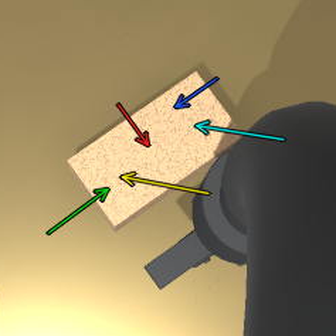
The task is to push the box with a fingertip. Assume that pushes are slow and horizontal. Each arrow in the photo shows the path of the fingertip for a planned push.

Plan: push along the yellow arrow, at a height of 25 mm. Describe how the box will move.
It slides, and turns clockwise by about 25° (seen from above).
